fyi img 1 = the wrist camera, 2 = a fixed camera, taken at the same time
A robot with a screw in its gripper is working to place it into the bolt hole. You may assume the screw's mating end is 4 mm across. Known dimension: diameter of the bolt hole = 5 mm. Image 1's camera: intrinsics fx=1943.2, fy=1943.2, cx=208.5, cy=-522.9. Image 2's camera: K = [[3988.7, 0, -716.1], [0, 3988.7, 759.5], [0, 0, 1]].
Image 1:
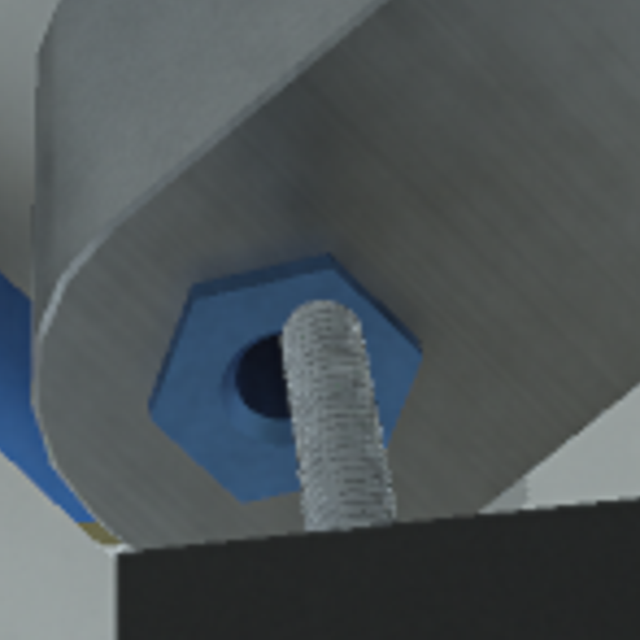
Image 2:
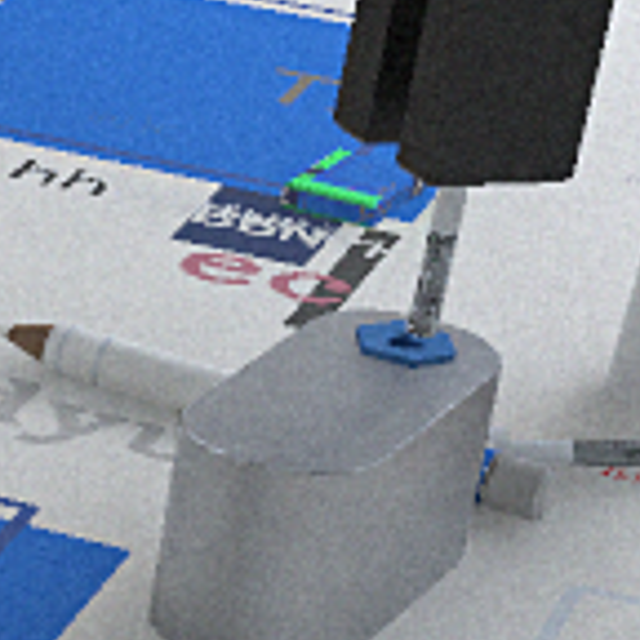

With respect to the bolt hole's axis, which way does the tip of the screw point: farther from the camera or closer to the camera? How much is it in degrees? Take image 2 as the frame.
closer, 1°
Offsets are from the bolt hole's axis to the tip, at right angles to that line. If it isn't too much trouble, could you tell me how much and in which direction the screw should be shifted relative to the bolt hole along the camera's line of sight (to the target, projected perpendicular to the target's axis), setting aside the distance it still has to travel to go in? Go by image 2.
5.4 mm away from the camera
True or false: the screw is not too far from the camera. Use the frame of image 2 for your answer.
True
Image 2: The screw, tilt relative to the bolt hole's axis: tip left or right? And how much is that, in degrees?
left, 1°
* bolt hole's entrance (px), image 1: [286, 387]
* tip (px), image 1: [321, 334]
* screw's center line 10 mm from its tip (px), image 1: [346, 488]
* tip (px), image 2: [421, 332]
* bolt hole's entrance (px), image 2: [406, 339]
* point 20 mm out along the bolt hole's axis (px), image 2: [433, 197]
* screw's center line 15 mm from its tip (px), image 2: [445, 224]
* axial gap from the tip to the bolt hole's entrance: 3.4 mm
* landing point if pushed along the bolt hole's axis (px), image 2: [417, 356]
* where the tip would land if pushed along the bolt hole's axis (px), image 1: [312, 289]
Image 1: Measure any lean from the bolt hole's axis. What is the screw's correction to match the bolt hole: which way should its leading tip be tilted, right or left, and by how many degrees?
Left, 2 degrees
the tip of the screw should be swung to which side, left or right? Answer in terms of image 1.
left
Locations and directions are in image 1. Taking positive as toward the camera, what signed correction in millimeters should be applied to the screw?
-5.3 mm
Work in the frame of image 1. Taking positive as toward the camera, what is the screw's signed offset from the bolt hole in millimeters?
+5.3 mm
